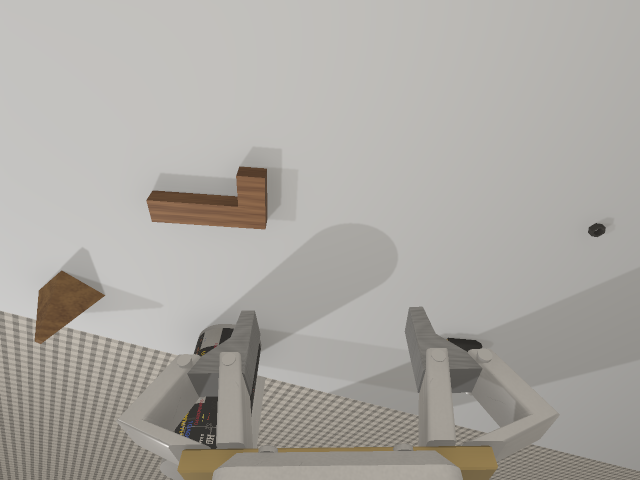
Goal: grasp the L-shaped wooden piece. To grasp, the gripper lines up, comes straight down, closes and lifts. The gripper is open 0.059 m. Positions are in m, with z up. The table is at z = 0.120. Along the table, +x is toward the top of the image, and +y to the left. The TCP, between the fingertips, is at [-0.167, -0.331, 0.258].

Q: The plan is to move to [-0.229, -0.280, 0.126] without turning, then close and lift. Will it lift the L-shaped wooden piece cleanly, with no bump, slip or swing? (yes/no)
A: no

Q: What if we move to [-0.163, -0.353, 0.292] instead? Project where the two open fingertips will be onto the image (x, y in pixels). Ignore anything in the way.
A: [310, 402] and [496, 399]

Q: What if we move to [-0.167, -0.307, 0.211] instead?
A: [221, 244] and [340, 241]

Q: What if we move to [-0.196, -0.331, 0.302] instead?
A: [250, 473] and [416, 471]

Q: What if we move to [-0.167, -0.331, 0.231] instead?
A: [265, 273] and [396, 270]
